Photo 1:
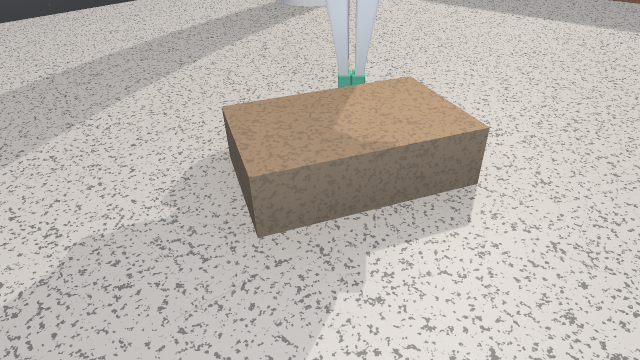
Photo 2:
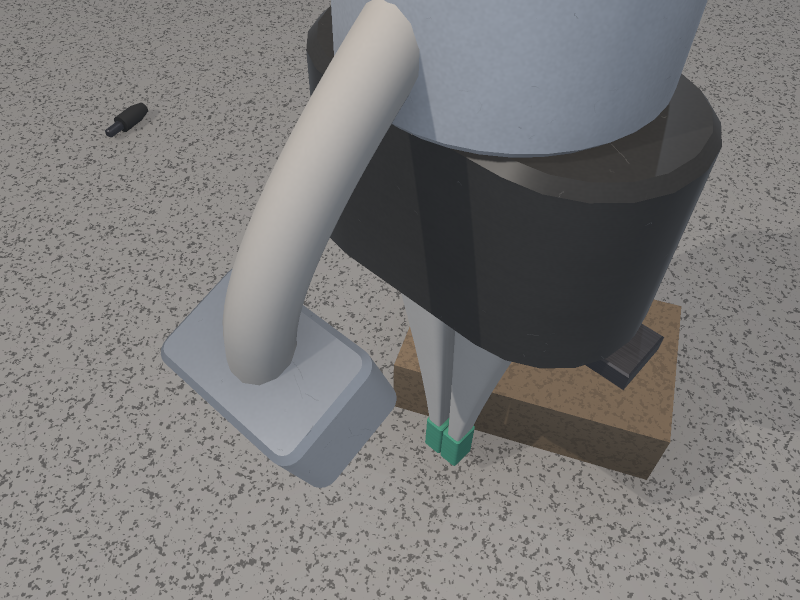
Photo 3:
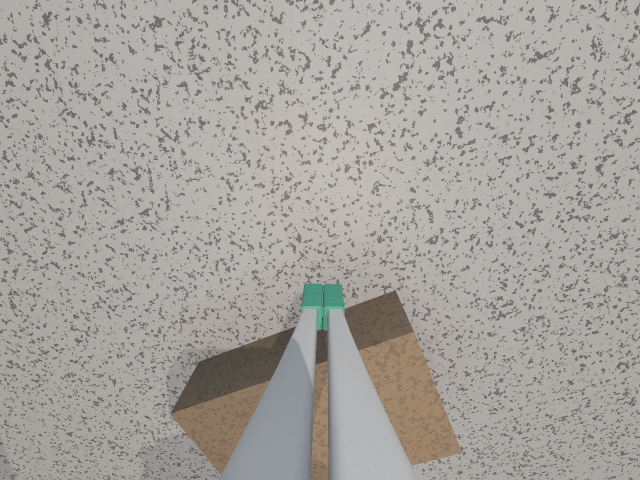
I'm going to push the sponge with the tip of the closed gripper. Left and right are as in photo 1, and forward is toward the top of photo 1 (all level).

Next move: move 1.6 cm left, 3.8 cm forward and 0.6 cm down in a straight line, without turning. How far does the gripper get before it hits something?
All the way
